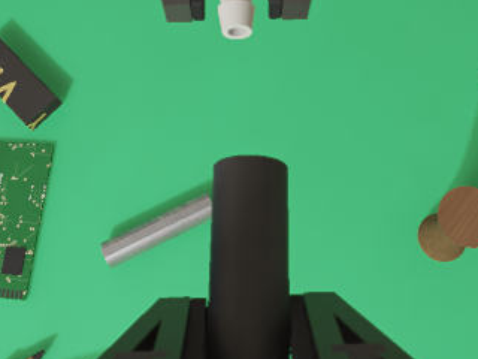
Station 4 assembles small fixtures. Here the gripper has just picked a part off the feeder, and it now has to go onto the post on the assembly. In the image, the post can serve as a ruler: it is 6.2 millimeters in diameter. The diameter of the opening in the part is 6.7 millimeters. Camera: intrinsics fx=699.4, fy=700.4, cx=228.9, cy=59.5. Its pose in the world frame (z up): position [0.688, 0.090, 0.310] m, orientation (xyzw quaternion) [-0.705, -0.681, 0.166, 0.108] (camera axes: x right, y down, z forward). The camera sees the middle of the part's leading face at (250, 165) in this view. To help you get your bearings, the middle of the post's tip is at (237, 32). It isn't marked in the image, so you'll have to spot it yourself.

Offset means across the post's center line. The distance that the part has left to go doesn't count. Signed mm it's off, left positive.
-1.6 mm
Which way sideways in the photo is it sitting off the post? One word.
right
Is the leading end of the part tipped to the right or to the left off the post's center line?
right
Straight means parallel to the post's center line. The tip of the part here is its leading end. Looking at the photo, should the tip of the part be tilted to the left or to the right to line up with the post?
To the left.
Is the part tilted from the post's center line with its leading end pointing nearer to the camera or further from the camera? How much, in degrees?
0°
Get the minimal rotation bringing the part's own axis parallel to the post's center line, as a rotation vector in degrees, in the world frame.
[0, 0, 2]
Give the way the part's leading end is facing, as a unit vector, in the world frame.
[-1.00, 0.04, -0.07]
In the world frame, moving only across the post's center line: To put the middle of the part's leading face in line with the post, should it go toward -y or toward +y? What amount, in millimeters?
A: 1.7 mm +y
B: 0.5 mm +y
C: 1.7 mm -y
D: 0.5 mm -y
C
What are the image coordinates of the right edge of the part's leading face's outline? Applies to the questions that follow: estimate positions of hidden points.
(288, 166)
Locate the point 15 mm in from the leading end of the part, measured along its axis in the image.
(249, 269)
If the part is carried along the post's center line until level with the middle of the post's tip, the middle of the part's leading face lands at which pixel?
(247, 30)
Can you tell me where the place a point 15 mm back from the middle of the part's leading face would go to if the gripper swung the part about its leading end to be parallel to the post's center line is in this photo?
(253, 269)
